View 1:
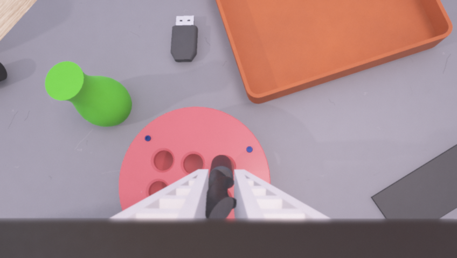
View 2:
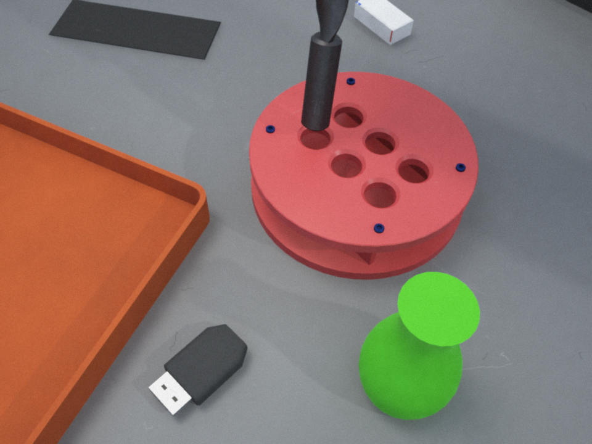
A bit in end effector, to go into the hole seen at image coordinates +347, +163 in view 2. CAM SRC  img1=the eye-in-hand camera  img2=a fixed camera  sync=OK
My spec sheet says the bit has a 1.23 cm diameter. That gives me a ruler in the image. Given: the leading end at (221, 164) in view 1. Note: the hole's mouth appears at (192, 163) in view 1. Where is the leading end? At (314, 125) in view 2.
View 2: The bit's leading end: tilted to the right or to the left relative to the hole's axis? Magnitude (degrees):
Left, 3°
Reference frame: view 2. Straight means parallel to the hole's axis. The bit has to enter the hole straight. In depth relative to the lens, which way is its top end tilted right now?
Away from the lens
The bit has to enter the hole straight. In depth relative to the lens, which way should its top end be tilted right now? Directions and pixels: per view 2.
Toward the lens
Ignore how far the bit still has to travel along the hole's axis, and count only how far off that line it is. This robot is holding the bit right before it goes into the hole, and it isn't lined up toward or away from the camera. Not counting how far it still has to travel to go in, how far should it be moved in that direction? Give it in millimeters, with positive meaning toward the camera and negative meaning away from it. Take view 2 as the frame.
+12.5 mm
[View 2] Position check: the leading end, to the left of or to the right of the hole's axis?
Left
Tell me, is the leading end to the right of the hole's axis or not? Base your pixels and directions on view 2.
No
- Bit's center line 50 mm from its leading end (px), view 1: (221, 184)
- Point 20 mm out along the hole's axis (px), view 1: (185, 161)
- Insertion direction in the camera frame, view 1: [0.11, 0.18, 0.98]
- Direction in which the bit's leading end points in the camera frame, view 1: [-0.02, -0.07, 1.00]
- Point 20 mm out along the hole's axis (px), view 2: (351, 130)
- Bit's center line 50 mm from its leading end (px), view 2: (330, 8)
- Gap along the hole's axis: 8.0 mm
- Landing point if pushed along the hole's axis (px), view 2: (314, 138)
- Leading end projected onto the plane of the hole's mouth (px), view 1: (223, 165)
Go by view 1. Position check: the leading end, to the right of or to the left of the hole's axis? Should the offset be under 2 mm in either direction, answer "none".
Right
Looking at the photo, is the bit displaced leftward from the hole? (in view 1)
No
